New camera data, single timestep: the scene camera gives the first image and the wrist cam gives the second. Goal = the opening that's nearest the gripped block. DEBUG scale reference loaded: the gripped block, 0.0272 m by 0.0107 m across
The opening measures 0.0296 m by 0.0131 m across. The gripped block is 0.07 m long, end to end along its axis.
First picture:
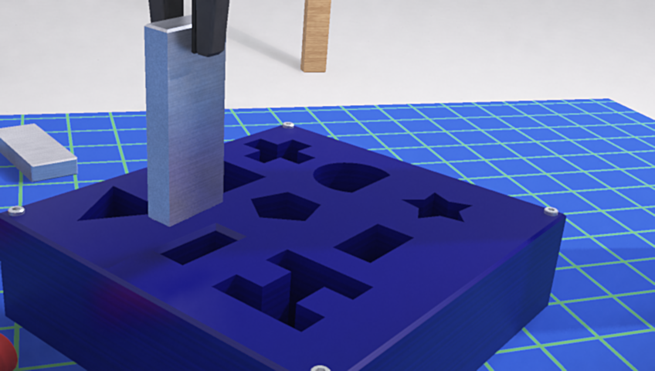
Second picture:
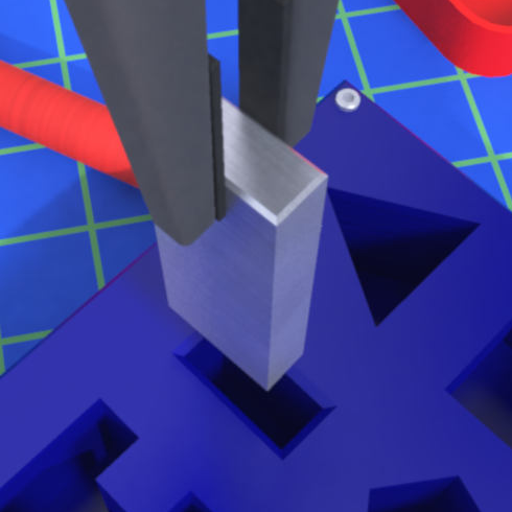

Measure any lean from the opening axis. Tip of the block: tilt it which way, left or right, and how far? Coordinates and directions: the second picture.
2.8° to the left
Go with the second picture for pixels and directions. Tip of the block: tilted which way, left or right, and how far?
2.8° to the right
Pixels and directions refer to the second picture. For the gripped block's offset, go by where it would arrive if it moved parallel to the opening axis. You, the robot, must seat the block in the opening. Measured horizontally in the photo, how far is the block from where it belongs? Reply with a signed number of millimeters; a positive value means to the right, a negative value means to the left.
-5.1 mm
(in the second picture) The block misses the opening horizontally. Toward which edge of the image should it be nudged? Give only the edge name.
right
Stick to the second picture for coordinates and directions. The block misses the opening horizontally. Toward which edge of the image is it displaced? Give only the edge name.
left
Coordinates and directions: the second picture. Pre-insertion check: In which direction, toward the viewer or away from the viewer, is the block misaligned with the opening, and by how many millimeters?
Away from the viewer, 4.4 mm
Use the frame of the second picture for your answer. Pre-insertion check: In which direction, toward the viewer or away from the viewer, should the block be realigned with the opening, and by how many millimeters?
Toward the viewer, 4.4 mm
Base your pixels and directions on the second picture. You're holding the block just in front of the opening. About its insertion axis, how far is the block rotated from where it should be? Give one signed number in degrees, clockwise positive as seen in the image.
-2.0°
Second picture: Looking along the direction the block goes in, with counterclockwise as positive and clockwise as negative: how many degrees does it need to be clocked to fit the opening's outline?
-2.0°
